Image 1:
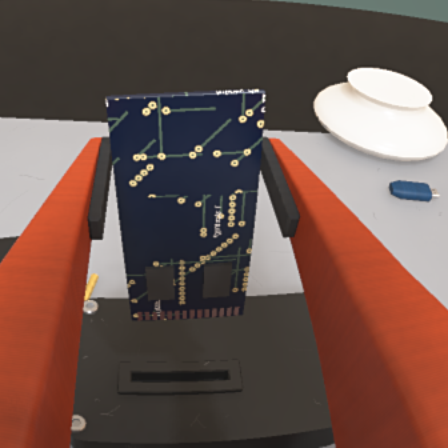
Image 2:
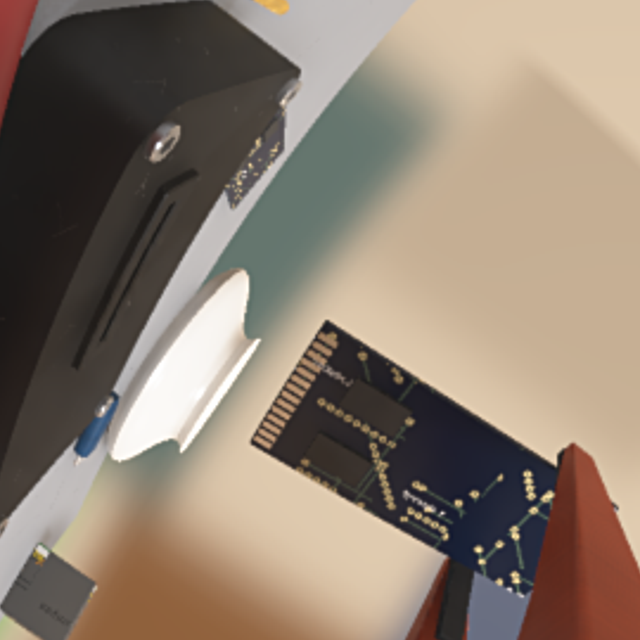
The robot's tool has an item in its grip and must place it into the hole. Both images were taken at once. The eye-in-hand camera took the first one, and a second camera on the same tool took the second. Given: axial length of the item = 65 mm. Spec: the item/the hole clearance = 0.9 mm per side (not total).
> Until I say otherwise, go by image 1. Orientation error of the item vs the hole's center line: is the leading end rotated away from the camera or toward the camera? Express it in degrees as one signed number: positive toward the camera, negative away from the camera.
3.3
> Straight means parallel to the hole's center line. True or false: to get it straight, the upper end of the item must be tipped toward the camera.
True
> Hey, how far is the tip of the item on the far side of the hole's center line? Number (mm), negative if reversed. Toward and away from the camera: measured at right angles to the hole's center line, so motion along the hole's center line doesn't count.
1.6
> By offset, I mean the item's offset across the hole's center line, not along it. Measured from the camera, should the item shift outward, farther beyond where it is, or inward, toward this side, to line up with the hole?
Inward
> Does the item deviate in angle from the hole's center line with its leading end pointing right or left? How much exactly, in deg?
right, 3.8°
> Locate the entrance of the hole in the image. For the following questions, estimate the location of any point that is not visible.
(180, 376)
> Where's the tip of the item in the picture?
(187, 317)
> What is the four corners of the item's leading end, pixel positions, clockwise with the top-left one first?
(132, 316), (242, 311), (242, 315), (131, 321)
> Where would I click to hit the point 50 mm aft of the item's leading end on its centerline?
(187, 161)
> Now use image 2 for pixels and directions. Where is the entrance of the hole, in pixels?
(134, 276)
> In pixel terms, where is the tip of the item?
(284, 384)
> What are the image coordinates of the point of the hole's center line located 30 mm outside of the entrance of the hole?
(265, 376)
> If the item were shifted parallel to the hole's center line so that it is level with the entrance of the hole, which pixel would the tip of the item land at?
(139, 273)
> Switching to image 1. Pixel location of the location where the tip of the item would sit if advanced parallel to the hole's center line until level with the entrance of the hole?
(180, 372)
